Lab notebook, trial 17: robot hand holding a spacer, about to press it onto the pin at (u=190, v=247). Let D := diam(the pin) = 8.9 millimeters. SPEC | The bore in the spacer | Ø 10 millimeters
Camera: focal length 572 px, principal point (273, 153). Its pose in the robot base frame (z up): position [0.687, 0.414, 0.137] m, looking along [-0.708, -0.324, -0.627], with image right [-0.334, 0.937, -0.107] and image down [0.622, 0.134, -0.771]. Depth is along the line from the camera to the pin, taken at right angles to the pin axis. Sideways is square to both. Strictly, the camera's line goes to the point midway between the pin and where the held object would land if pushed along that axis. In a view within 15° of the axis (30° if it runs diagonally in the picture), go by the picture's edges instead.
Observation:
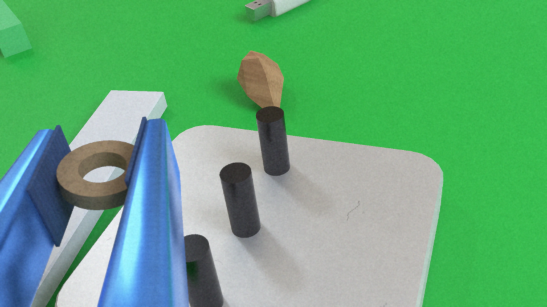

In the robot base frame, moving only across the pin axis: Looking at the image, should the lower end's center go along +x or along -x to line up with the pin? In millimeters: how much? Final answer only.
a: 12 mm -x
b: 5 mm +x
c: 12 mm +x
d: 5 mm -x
d

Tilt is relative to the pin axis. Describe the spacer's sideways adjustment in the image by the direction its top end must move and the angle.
Left, 8°

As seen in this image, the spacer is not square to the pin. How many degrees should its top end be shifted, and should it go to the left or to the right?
8 degrees, to the left

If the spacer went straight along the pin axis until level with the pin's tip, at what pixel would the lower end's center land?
(133, 252)

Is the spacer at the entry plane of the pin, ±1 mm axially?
no

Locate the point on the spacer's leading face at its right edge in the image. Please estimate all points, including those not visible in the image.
(147, 171)

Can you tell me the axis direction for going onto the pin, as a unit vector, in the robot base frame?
[0.00, 0.00, -1.00]

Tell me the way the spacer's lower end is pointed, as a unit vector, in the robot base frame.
[0.06, -0.14, -0.99]

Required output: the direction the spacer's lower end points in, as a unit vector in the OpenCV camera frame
[-0.04, 0.78, 0.62]

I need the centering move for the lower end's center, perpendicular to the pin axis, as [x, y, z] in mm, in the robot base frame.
[-5.0, 13.1, 0.0]

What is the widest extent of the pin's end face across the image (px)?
37

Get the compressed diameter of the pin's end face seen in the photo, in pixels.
27

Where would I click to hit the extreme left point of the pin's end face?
(173, 254)

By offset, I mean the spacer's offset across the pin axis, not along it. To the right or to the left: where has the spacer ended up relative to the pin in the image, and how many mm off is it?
To the left, 13 mm

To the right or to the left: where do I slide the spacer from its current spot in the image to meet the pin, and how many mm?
To the right, 13 mm

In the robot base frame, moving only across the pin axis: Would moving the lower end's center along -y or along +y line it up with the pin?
+y

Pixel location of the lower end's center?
(105, 181)
